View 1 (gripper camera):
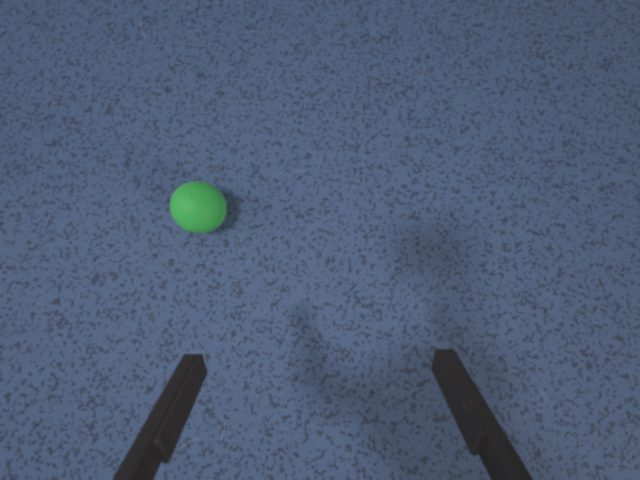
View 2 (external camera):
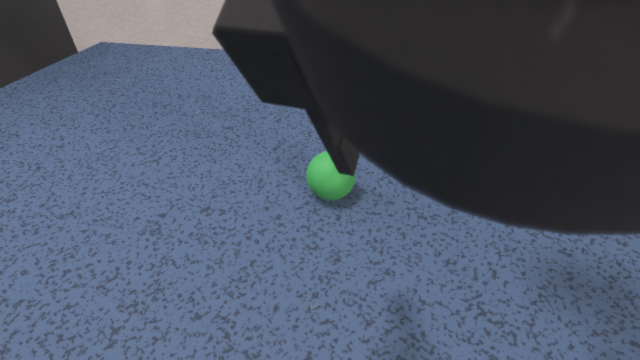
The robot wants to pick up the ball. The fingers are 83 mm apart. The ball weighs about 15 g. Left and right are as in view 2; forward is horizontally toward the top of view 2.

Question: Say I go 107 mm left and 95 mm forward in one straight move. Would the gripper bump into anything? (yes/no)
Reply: no
